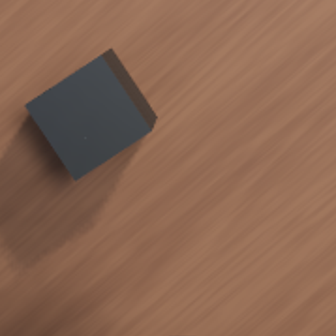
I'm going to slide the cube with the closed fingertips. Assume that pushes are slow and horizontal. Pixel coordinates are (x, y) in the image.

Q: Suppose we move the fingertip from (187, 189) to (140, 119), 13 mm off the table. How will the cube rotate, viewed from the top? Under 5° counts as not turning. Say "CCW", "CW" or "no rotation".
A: CCW
